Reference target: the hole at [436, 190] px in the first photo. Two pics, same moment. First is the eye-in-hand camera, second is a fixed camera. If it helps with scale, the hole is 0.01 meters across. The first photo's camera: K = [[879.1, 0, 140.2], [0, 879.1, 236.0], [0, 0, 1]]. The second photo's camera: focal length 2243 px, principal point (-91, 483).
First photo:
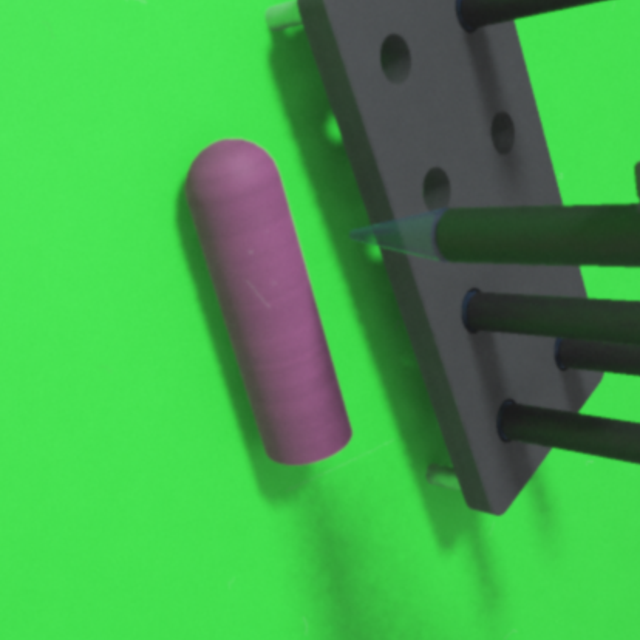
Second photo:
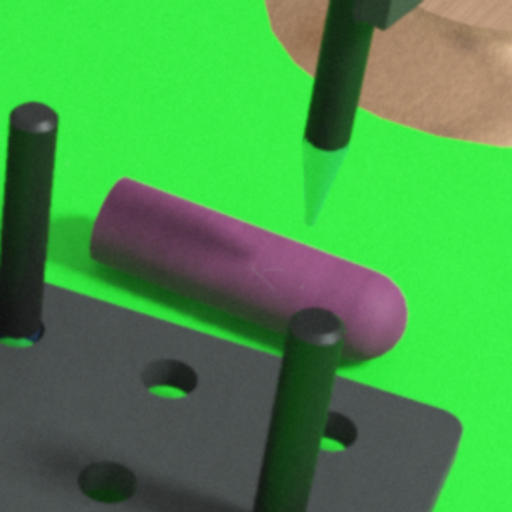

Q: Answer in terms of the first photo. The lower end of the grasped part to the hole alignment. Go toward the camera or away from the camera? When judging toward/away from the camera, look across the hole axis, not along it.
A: Away
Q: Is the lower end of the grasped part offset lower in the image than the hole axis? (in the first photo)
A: Yes
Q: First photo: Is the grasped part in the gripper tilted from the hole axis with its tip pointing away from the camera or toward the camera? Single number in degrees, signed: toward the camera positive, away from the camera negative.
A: -0.7
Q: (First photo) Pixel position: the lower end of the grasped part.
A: (352, 235)
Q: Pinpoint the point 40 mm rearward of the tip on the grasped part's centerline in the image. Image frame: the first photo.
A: (592, 235)
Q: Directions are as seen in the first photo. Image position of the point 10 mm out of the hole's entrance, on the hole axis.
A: (481, 188)
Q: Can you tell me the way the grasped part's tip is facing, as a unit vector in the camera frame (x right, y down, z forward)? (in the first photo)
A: [-0.60, 0.00, 0.80]
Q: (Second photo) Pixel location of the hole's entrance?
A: (169, 377)
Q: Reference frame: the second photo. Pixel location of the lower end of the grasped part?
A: (309, 223)
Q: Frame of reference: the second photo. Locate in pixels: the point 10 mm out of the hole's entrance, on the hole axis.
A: (175, 334)
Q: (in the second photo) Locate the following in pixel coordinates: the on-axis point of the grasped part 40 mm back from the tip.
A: (347, 33)
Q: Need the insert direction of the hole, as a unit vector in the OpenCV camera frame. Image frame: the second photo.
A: [-0.03, 0.71, 0.70]
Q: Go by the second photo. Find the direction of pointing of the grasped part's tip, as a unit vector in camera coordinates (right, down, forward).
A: [-0.04, 0.72, 0.70]
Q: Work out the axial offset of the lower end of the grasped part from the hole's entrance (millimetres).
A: 10.3 mm
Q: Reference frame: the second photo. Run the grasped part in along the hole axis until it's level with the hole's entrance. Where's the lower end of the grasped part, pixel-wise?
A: (300, 268)
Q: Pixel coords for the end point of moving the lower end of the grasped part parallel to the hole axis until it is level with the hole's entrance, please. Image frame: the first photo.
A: (306, 235)
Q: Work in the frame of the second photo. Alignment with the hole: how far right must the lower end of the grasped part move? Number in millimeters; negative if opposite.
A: -19.7
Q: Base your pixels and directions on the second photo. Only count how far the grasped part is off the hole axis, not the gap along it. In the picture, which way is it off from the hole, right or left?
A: right
